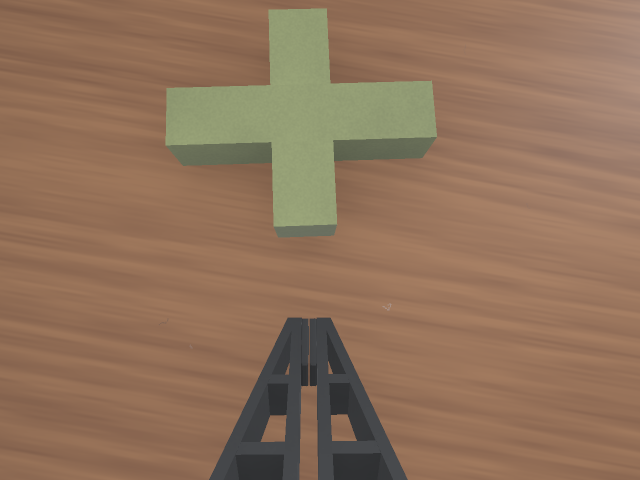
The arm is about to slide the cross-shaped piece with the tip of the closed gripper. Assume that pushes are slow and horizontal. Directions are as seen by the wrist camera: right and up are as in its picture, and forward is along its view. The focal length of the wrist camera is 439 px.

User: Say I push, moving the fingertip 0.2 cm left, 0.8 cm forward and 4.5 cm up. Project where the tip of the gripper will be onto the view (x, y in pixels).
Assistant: (301, 164)

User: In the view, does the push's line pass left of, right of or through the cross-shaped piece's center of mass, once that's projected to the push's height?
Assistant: Through it

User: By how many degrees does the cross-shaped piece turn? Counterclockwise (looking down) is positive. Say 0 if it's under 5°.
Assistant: 0

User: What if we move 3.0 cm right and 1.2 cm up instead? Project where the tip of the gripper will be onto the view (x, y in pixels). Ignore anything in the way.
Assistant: (423, 284)

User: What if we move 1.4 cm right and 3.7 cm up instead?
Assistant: (363, 188)
